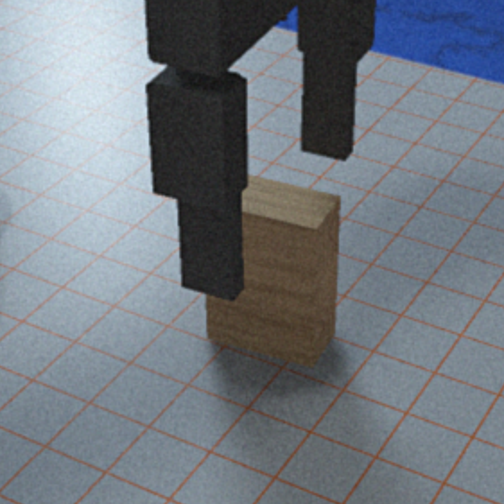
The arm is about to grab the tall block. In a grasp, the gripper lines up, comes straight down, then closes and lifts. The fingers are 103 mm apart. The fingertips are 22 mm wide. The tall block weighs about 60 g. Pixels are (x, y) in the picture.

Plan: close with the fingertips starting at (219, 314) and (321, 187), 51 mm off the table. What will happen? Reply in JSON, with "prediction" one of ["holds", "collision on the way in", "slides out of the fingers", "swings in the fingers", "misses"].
{"prediction": "holds"}
